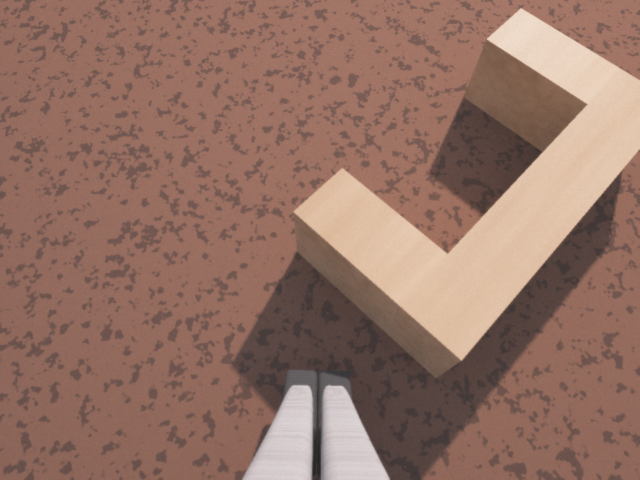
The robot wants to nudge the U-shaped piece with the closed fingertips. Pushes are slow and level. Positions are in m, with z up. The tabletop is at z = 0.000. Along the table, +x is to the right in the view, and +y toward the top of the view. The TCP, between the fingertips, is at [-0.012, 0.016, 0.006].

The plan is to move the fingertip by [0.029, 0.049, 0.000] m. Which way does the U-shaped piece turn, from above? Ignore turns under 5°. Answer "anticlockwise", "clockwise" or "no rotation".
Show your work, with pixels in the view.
The push goes from [317, 391] to [405, 239].
In the view, it goes mostly up.
The center of mass is at [500, 193]. Projected to the push's height, it's at [491, 205].
The push's line passes left of the center of mass.
Pushing up, left of the center of mass, turns it clockwise.
Answer: clockwise
